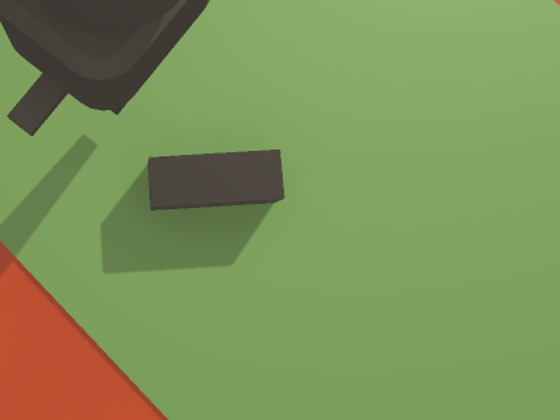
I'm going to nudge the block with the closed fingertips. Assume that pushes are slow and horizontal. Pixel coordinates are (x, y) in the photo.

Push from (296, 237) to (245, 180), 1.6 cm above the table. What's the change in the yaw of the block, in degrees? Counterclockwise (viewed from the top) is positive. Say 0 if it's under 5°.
27
